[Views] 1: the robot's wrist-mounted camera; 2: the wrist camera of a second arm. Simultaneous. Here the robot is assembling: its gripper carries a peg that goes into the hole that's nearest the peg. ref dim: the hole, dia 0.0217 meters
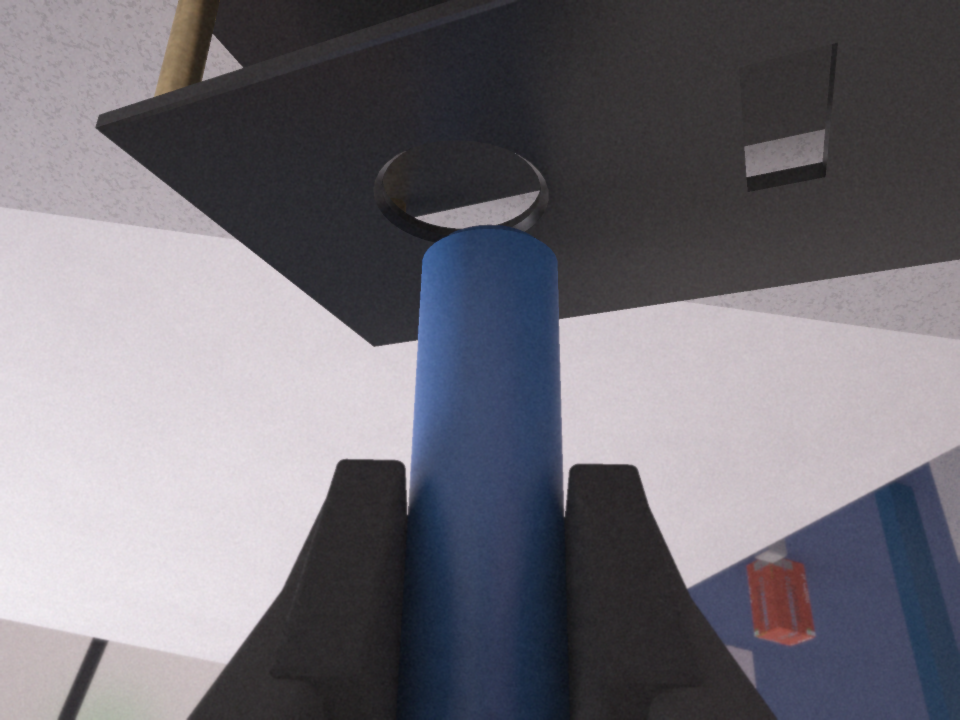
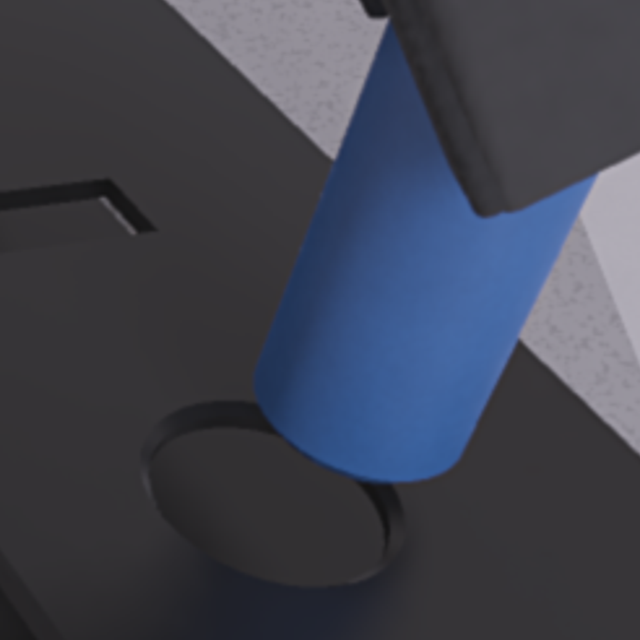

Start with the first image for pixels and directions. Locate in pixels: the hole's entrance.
(461, 199)

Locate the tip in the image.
(490, 254)

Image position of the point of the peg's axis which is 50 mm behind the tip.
(484, 629)

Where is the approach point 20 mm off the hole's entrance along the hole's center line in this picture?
(456, 332)

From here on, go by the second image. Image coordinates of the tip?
(351, 424)

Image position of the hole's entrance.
(273, 489)

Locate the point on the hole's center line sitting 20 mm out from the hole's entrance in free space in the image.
(350, 301)

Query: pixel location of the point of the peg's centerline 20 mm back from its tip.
(434, 233)

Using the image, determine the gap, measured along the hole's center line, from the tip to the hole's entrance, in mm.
4.5 mm

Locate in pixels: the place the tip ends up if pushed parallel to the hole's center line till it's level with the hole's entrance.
(334, 463)

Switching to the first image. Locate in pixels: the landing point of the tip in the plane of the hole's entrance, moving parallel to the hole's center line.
(490, 227)

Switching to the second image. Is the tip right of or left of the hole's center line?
right

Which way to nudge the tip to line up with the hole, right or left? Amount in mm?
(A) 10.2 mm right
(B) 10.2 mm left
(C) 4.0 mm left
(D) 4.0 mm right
C

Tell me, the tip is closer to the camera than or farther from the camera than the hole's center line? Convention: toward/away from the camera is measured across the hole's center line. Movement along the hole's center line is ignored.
farther

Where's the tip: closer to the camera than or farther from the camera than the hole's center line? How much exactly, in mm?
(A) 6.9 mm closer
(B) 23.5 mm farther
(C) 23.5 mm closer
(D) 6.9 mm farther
D

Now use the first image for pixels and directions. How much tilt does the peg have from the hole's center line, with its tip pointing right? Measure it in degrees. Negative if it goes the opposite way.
0

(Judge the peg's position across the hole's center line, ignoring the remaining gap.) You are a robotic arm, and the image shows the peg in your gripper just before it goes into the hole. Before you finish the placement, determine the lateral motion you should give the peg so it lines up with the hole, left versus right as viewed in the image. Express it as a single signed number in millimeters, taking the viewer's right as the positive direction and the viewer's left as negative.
-4.2 mm
